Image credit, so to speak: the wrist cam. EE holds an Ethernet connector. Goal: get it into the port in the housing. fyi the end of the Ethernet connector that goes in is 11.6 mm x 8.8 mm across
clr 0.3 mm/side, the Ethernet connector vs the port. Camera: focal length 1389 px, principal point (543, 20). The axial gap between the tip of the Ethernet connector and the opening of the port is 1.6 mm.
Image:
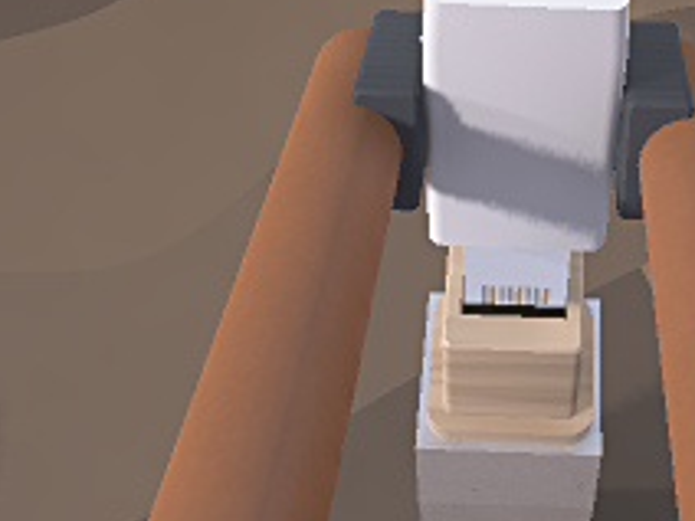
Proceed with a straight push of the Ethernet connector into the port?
Yes. It's lined up and straight, so push it straight in.
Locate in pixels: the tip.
(515, 281)
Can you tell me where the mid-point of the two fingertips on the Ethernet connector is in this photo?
(524, 70)
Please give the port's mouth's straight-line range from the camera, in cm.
16.5 cm
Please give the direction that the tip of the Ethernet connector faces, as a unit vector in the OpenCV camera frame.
[-0.04, 0.69, 0.73]
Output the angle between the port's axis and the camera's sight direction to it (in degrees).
32°
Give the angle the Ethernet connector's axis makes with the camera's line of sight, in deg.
33°
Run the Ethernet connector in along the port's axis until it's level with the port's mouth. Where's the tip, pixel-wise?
(515, 288)
